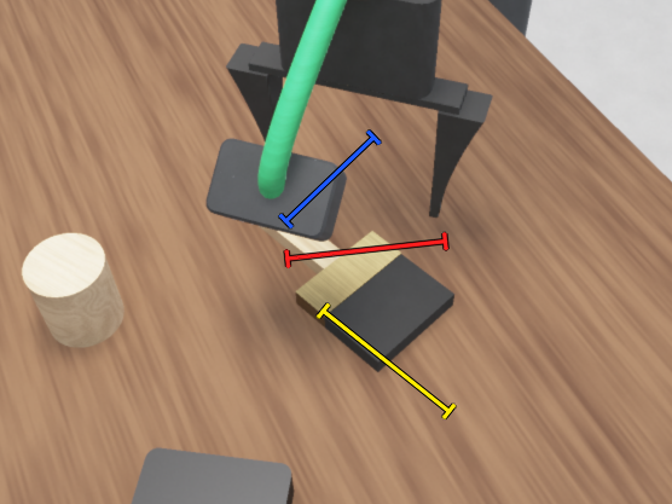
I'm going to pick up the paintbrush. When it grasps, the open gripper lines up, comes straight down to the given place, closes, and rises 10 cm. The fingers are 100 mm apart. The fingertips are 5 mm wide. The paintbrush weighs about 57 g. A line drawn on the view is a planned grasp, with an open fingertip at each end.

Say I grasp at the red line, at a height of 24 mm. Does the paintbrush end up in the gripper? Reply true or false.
false
